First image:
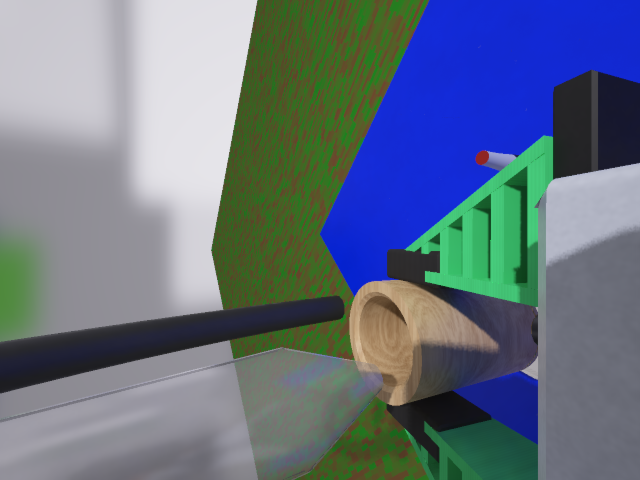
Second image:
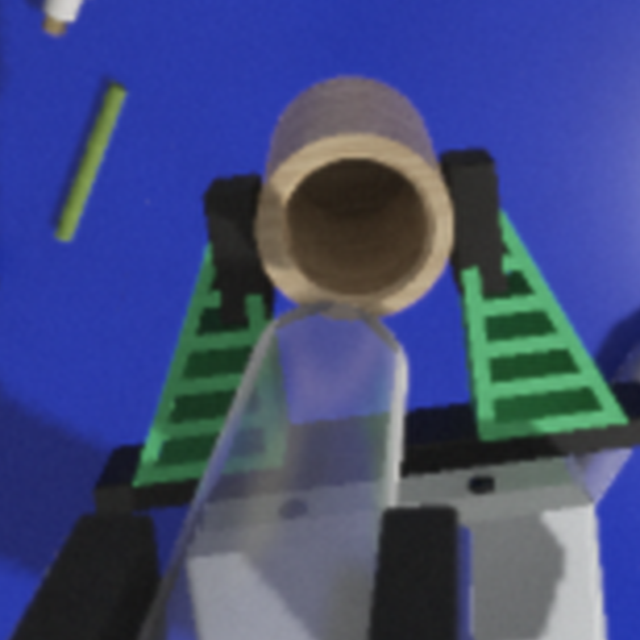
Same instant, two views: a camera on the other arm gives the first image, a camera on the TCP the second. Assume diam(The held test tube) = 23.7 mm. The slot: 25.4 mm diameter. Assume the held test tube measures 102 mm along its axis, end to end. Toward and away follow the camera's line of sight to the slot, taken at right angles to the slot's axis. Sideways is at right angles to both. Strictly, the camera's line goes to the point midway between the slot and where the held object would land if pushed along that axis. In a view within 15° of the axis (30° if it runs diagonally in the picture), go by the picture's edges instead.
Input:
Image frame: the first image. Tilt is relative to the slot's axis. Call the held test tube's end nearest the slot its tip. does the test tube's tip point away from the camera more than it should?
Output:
no

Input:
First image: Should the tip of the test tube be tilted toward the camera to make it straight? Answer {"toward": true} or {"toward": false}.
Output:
{"toward": false}

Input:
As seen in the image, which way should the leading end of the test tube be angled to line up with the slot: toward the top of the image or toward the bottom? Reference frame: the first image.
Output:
bottom

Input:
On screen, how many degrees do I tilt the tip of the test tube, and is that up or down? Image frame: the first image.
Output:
5.1°, down

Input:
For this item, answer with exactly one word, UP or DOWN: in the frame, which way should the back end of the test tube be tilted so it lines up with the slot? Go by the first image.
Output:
UP

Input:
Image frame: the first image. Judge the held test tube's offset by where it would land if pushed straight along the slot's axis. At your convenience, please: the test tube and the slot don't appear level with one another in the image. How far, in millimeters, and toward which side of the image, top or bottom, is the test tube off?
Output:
Toward the bottom, 8.6 mm

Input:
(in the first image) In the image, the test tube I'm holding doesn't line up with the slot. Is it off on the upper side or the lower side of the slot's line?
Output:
lower

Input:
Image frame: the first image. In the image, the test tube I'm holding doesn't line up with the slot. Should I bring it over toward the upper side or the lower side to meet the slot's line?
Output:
upper

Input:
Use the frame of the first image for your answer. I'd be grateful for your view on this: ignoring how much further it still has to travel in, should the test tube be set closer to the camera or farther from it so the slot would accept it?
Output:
farther

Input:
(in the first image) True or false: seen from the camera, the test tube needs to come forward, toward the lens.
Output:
False
